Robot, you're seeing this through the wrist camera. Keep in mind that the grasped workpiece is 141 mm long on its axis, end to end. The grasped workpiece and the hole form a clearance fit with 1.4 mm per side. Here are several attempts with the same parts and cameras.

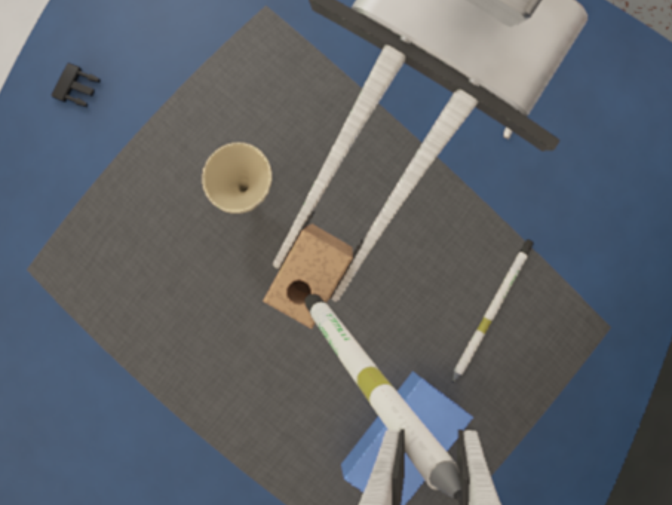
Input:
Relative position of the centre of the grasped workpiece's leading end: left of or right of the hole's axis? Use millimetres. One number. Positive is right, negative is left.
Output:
5.9
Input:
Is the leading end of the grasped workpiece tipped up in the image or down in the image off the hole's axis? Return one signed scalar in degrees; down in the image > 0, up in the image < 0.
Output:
-7
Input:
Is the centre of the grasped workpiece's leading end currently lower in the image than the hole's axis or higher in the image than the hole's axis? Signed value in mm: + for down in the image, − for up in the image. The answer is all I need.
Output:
3.5
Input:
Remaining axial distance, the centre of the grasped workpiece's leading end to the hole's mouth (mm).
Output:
Unclear when looking along the axis: probably 0 to 23 mm. A look from the side would help.

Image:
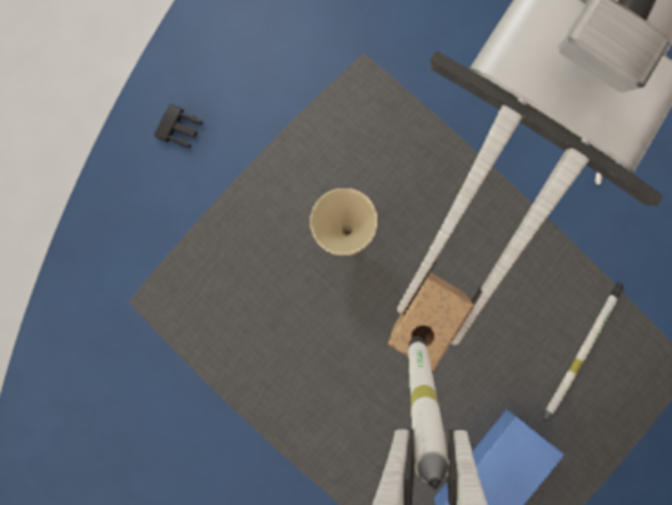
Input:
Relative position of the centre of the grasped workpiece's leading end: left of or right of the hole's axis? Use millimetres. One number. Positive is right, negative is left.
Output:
-2.5
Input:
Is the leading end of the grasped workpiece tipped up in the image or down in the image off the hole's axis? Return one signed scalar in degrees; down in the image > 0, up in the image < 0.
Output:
0
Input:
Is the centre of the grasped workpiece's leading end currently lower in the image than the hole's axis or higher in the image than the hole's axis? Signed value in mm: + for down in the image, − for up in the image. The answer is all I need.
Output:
1.9
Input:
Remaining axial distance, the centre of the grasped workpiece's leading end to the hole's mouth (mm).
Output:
Unclear when looking along the axis: probably 3 to 30 mm. A look from the side would help.

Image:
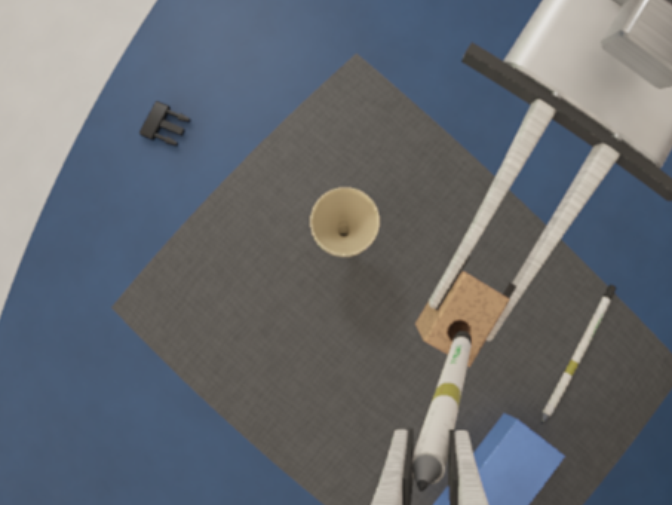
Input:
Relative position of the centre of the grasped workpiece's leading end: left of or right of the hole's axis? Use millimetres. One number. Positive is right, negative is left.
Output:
1.3
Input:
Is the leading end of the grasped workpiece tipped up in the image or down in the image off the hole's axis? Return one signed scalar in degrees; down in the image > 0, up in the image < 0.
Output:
-3
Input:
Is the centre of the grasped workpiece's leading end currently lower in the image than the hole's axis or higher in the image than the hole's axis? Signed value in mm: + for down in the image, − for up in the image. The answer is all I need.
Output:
2.7
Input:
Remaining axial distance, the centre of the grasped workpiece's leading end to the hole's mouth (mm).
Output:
Unclear when looking along the axis: probably 0 to 23 mm. A look from the side would help.

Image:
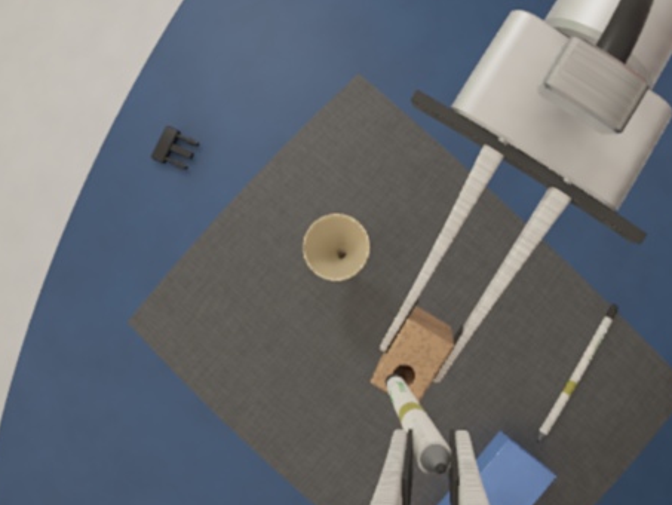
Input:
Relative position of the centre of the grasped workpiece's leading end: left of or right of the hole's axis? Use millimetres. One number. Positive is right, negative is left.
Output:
-4.0
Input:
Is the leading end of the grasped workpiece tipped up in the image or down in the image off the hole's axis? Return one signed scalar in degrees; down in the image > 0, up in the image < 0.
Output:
7
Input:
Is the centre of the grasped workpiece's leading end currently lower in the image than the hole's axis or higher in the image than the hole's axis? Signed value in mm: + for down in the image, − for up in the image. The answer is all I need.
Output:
-0.1
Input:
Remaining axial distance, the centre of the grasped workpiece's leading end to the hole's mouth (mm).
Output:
Unclear when looking along the axis: probably 5 to 33 mm. A look from the side would help.

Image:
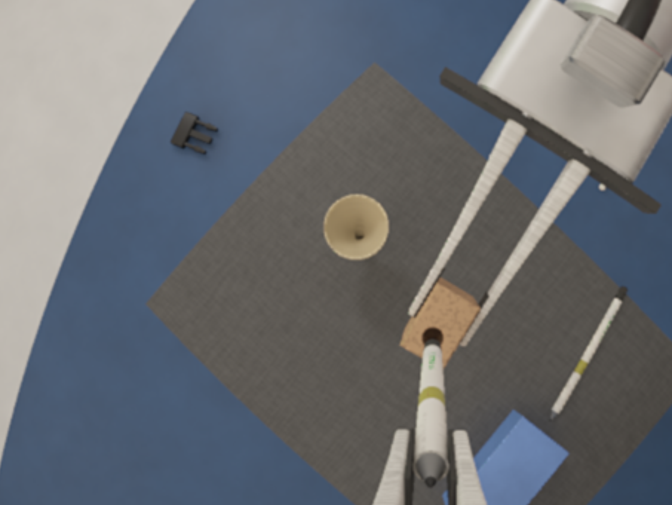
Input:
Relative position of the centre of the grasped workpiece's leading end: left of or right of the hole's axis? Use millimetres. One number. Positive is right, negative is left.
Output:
0.0
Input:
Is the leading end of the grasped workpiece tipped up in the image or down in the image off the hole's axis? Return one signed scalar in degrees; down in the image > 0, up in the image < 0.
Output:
0
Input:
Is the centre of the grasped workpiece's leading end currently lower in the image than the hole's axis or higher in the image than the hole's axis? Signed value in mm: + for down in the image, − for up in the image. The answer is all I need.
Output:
0.0
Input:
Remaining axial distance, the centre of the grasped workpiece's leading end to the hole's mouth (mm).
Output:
Unclear when looking along the axis: probably 17 to 45 mm. A look from the side would help.

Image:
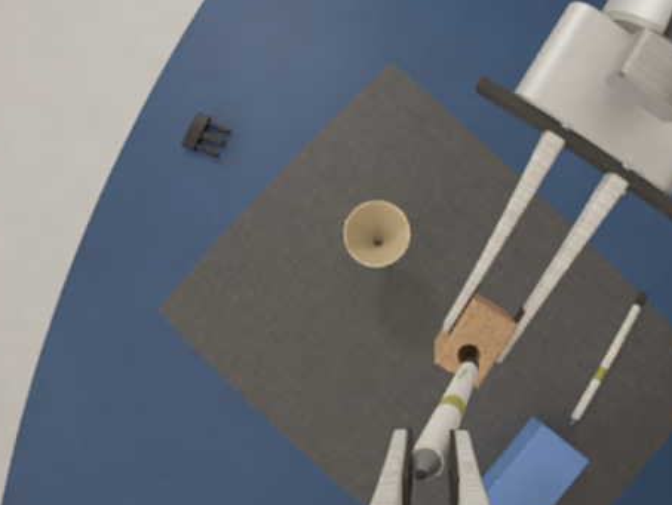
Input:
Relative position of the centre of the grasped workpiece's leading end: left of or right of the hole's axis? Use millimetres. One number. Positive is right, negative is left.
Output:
-0.1
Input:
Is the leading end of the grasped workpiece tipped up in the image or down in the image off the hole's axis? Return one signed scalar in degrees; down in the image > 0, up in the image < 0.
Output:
4
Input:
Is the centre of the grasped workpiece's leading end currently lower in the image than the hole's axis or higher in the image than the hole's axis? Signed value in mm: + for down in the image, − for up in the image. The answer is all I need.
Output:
1.1
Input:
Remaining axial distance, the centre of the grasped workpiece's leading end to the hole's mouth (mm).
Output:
Unclear when looking along the axis: probably 10 to 38 mm. A look from the side would help.

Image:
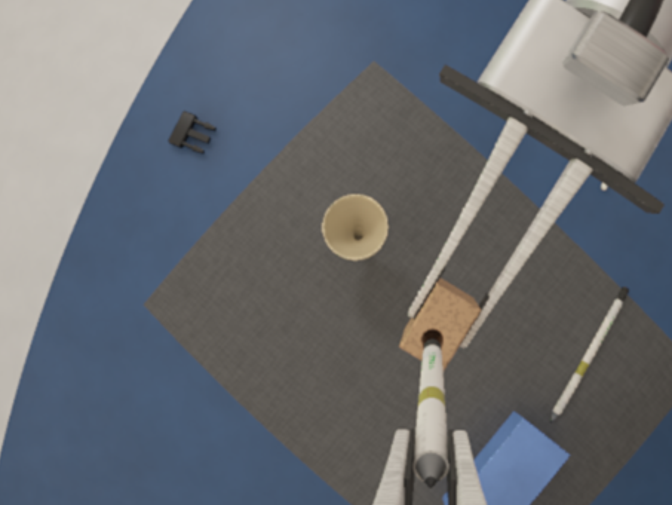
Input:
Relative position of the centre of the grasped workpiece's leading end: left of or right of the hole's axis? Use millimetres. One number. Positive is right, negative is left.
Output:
0.0
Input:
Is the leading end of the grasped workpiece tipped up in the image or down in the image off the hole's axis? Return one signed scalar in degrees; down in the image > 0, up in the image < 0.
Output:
0
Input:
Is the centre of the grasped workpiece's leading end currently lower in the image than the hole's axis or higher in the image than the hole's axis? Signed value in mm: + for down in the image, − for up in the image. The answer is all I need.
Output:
-0.1
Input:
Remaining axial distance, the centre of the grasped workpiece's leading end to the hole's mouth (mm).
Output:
Unclear when looking along the axis: probably 13 to 41 mm. A look from the side would help.

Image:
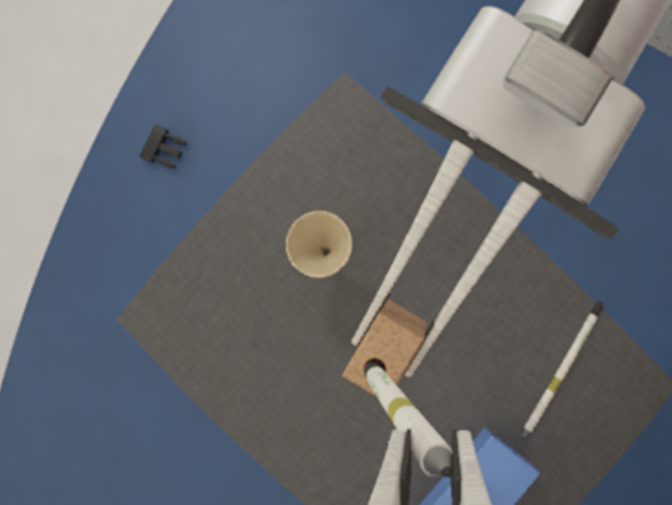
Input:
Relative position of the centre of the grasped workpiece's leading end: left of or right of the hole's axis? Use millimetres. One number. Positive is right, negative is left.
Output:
0.5
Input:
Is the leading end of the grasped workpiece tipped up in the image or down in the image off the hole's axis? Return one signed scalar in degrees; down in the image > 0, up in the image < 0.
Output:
5
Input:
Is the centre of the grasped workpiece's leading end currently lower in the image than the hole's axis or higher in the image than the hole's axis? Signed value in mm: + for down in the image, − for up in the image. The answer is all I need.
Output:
-2.6
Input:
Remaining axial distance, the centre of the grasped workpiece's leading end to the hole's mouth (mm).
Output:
Unclear when looking along the axis: probably 9 to 36 mm. A look from the side would help.
